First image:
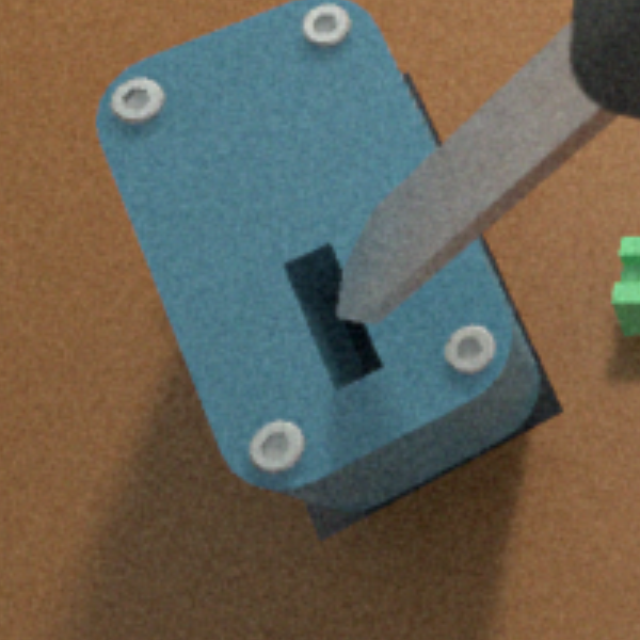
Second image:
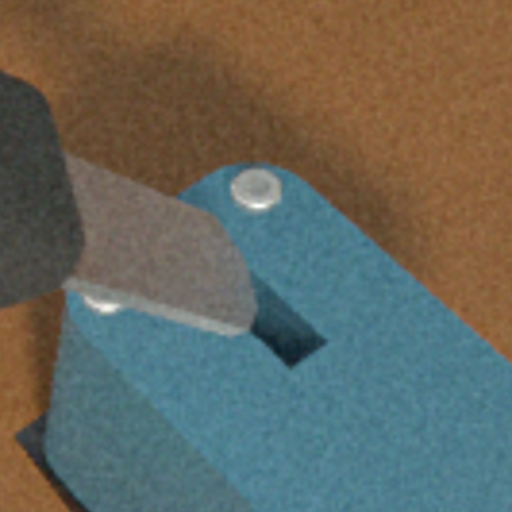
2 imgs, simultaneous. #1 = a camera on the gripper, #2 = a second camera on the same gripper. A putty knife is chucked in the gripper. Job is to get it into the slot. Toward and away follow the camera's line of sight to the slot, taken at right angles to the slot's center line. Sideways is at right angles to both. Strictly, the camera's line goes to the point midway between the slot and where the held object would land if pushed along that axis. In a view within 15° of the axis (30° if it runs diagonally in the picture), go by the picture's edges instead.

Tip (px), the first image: (344, 293)
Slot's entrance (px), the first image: (332, 315)
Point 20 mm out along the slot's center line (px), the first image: (297, 284)
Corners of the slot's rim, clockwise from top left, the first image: (282, 264), (330, 242), (383, 367), (335, 391)
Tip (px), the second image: (246, 284)
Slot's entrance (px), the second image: (256, 305)
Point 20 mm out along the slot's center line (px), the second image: (286, 219)
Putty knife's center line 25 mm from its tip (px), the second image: (166, 255)
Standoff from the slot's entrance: 8.1 mm
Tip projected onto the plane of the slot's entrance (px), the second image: (235, 317)
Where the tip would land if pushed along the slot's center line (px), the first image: (357, 305)
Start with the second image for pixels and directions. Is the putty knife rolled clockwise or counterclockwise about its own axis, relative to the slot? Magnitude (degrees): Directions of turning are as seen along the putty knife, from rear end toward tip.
Clockwise, 28°
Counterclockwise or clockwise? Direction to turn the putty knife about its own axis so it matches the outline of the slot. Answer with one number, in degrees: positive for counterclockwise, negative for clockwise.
28
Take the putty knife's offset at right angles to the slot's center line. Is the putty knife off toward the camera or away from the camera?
toward the camera
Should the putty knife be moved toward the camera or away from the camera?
away from the camera
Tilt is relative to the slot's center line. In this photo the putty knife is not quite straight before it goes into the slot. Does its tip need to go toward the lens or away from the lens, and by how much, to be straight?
Toward the lens, 28°
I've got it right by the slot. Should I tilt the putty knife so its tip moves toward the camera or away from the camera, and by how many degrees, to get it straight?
Tip toward the camera, 28°
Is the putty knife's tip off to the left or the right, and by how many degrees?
The right, 19°
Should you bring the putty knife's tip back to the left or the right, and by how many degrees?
The left, 19°
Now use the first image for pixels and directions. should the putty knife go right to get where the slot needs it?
no
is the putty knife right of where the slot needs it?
yes
